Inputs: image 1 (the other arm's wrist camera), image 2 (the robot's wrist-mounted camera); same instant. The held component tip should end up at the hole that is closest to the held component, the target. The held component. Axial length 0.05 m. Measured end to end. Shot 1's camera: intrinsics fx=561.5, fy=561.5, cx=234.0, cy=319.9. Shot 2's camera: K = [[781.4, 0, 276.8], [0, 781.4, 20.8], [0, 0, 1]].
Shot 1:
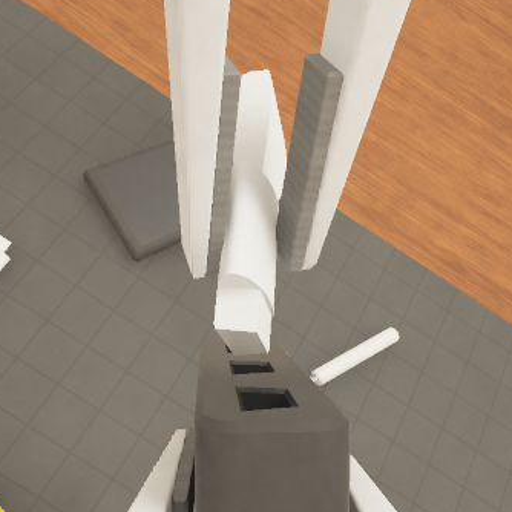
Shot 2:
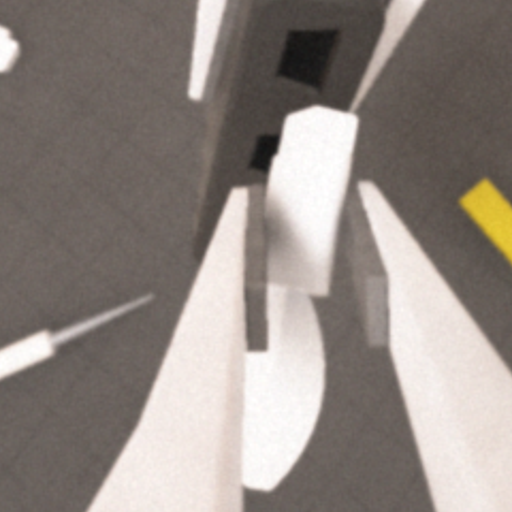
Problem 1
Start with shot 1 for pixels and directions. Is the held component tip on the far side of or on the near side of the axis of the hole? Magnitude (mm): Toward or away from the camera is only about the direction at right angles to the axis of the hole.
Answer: 3.8 mm to the far side
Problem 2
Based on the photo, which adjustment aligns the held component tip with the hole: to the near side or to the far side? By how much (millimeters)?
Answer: 3.8 mm to the near side
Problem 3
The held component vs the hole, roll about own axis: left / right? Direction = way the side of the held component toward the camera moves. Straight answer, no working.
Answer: Left
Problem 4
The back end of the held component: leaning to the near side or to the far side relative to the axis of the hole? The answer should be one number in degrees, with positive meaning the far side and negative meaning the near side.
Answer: +26
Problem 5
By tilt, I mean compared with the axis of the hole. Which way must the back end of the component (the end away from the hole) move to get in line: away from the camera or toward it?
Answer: Toward it
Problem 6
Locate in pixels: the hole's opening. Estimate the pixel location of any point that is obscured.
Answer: (265, 397)
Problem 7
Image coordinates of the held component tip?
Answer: (243, 343)
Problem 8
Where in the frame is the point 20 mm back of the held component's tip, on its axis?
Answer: (252, 228)
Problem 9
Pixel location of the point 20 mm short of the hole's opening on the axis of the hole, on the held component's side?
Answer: (265, 260)
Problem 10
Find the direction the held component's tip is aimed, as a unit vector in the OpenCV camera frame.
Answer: [-0.08, 0.93, -0.35]
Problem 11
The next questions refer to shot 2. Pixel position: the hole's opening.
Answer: (306, 60)
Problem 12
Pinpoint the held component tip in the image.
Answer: (318, 116)
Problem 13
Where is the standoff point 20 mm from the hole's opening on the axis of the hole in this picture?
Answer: (306, 167)
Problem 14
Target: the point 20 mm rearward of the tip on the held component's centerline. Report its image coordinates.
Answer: (292, 249)
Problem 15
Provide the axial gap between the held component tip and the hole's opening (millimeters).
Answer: 7.5
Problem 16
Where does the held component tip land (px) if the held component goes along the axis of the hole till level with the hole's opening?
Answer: (318, 79)
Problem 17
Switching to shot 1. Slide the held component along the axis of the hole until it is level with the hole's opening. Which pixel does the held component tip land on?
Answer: (244, 391)
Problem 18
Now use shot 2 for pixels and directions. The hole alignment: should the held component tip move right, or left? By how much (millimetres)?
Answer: 1.8 mm left
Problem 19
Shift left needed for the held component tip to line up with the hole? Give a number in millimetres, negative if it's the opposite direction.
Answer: +1.8
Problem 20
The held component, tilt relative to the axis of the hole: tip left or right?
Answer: Right
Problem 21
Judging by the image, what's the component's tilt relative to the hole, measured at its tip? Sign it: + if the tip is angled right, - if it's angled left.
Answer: 11°
